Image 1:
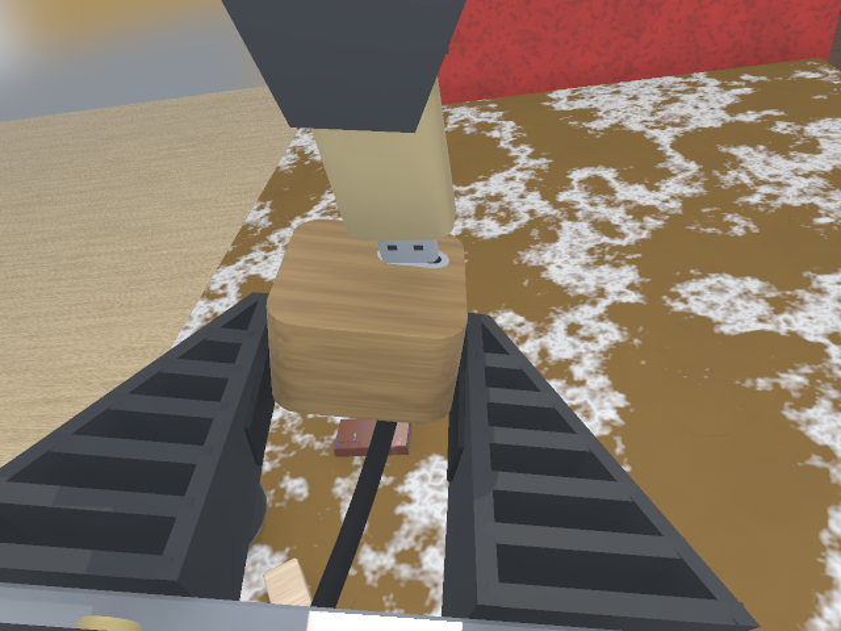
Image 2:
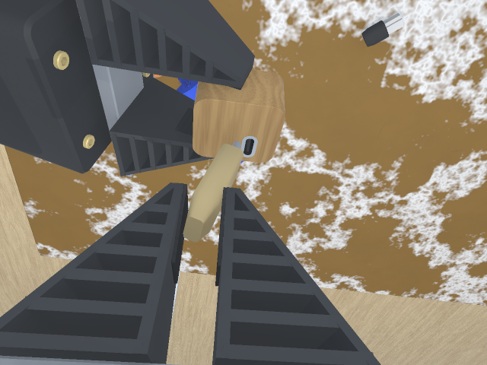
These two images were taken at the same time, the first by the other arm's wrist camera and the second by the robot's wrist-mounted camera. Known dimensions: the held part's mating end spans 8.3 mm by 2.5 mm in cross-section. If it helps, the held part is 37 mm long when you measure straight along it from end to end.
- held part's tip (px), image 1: x=410, y=257
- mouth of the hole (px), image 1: x=413, y=257
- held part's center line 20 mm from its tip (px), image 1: x=382, y=142
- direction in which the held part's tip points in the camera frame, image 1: [0.15, 0.60, 0.79]
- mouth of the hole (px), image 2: x=248, y=147
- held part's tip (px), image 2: x=235, y=150
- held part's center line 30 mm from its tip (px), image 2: x=202, y=211
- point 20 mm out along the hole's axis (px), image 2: x=247, y=197
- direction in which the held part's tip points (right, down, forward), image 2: [0.27, -0.60, 0.75]
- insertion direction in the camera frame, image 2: [0.03, -0.82, 0.57]
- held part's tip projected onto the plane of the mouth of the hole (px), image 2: x=235, y=144
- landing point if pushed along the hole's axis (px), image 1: x=408, y=273

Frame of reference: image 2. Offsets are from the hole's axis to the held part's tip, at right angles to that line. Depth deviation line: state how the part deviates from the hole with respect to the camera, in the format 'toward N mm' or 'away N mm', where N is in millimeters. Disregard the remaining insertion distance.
toward 0.9 mm

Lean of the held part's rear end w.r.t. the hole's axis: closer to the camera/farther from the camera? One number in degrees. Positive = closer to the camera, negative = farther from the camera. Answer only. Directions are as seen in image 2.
15

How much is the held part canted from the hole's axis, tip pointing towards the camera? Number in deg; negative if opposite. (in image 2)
-15

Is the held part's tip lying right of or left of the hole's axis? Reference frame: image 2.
left

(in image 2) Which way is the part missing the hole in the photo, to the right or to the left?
It's missing it to the left.

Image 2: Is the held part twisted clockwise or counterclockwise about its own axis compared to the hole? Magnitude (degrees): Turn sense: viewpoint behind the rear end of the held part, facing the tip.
clockwise, 6°

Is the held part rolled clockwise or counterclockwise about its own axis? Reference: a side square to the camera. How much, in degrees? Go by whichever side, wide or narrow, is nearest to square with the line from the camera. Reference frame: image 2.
counterclockwise, 8°

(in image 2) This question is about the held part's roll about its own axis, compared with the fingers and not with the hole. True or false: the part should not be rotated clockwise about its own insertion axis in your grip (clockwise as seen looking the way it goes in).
True

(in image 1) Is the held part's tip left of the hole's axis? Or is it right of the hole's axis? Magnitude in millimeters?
left, 0.4 mm

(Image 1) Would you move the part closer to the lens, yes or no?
No
